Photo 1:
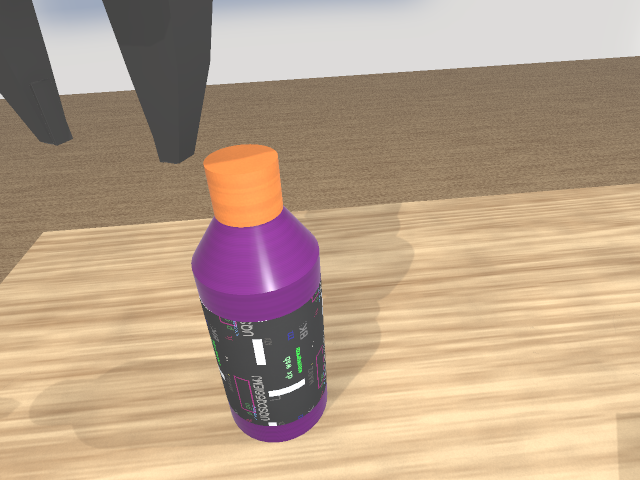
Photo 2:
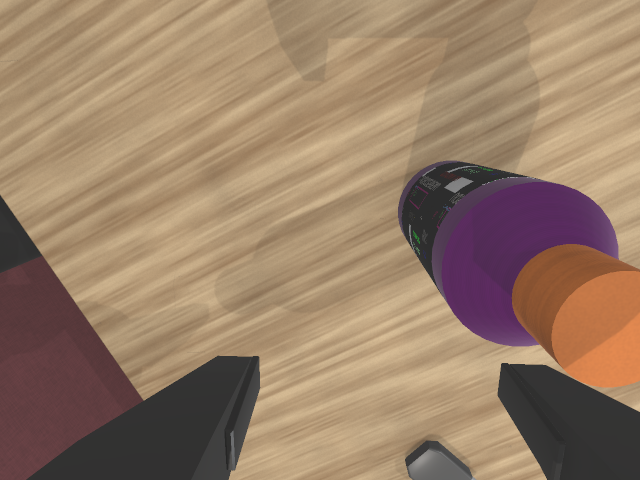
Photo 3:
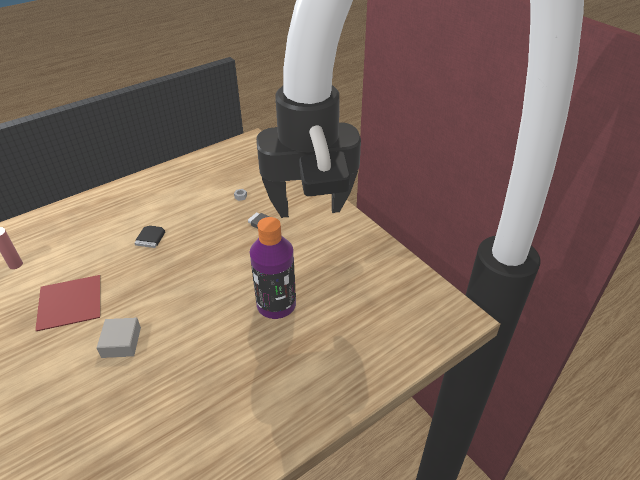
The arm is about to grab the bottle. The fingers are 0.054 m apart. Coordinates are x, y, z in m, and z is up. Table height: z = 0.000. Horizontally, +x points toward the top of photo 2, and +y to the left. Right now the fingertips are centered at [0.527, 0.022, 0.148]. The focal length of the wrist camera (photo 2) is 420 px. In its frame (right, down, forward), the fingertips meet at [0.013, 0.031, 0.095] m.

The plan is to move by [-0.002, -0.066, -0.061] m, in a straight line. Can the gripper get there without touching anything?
No
